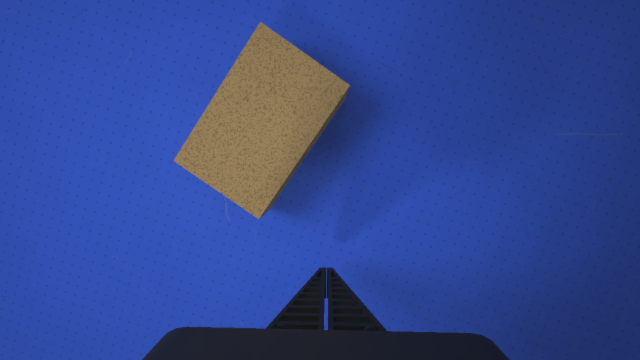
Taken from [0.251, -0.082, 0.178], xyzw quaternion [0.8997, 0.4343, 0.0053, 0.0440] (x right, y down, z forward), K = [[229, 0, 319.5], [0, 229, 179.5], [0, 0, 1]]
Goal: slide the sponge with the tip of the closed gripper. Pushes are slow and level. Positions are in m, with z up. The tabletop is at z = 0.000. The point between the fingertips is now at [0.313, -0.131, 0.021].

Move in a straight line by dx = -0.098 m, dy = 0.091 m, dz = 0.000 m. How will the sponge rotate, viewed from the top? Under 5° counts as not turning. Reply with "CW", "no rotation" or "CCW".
CCW

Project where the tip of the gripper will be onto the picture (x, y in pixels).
[342, 78]

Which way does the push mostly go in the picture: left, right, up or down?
up
